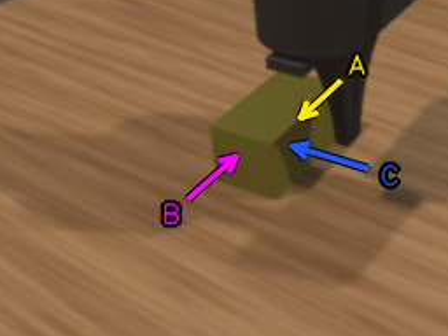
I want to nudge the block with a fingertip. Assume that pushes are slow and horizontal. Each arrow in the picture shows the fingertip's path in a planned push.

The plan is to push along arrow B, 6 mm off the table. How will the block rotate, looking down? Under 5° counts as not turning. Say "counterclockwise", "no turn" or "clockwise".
clockwise
